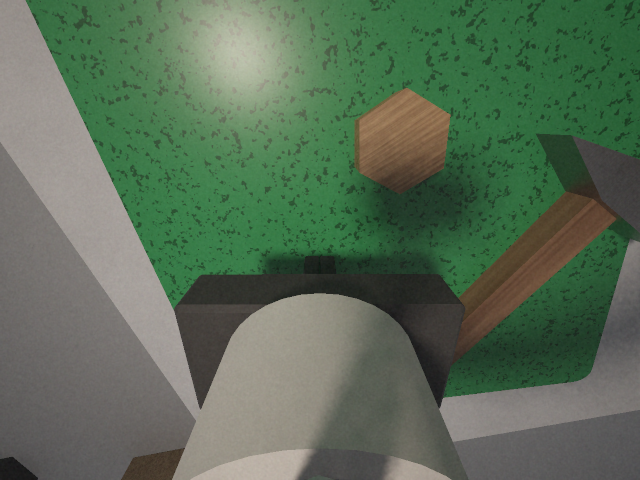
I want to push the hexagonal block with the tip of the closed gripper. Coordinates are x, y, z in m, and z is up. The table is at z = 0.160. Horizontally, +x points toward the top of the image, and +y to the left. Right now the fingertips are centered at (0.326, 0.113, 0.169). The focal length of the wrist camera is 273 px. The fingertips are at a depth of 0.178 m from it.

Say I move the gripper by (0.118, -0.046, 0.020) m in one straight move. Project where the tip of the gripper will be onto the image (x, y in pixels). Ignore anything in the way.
(429, 50)

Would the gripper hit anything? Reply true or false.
true

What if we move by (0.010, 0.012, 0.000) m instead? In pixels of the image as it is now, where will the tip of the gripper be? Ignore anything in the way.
(301, 259)

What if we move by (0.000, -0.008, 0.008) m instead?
(332, 279)

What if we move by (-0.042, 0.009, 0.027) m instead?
(305, 355)
